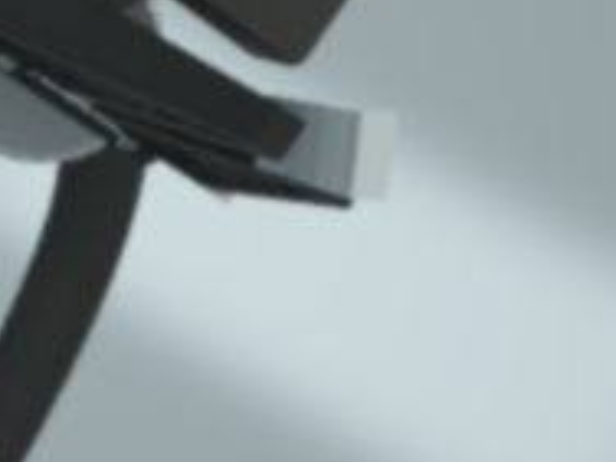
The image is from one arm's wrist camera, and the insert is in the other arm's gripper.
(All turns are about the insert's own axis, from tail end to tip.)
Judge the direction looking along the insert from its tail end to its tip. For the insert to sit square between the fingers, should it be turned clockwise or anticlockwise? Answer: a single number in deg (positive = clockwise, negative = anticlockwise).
-28
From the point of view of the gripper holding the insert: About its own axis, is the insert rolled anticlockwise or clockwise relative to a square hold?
Clockwise
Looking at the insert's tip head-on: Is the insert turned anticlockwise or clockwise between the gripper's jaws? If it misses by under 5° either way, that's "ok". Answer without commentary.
Anticlockwise
